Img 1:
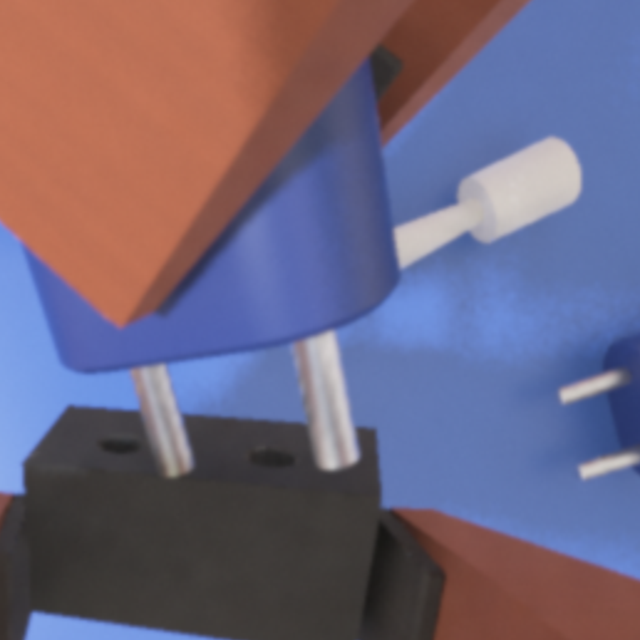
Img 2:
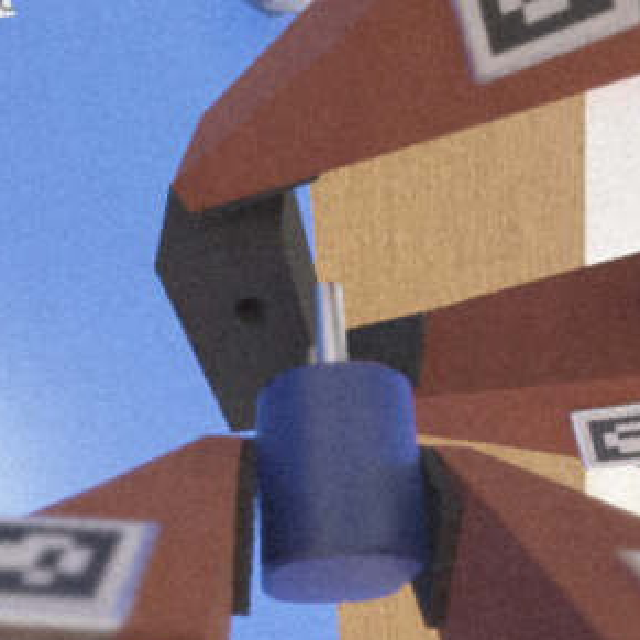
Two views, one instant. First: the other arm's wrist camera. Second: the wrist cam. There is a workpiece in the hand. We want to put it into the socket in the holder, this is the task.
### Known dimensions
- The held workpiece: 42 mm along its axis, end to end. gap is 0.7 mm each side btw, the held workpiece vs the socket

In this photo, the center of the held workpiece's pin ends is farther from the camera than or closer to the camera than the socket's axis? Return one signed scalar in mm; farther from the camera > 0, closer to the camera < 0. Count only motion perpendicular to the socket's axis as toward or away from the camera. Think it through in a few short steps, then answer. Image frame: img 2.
Img 2: tip at (319, 321), socket at (264, 353)
Img 1: tip at (252, 468), socket at (195, 449)
Let g be the gap along the axis, d the offset away from img 2's camera, and s the offset to the right in img 2
s ≈ 8.9 mm
In img 2 it looks -5.3 mm out along the axis: 0.71 g + 0.71 d - 0.03 s = -5.3
In img 1 it looks 6.4 mm across the axis (right is positive): -0.93 d - 0.37 s = 6.4
Solving: g = 3.3 mm, d = -10.4 mm
=> -10.4
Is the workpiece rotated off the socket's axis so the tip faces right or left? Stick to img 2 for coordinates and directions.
left
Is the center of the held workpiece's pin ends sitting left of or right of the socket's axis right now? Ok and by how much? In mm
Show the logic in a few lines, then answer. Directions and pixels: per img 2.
Tip at (319, 321), socket at (264, 353)
Gap along the axis ≈ 3.3 mm
Pushed straight in, it lands at (319, 307)
Its miss has a component of 53.1 px right
Scale that way ≈ 5.98 px/mm
Offset = 53.1 / 5.98 = 8.9 mm
=> 8.9 mm right
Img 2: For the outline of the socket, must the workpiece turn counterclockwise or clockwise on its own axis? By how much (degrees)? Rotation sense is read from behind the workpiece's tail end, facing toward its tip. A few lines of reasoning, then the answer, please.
Across its tip, its midline runs from (306, 322) to (332, 321)
Matched to the socket, that would run from (306, 324) to (332, 319)
So it's rolled about 17° clockwise
=> 17° counterclockwise
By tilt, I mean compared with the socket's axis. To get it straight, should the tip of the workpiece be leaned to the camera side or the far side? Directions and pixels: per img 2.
Lean it 16° to the far side.
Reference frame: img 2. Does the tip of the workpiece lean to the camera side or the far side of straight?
It leans to the camera side, by 16°.
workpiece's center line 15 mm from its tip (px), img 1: (220, 338)
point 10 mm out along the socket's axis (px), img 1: (199, 373)
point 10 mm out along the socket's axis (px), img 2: (262, 396)
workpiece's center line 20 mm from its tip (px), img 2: (328, 437)
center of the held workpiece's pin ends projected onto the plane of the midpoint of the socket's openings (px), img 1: (250, 494)
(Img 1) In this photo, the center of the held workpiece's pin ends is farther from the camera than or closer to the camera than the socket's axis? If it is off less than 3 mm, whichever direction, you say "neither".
closer
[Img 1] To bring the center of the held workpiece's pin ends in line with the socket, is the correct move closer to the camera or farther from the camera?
farther
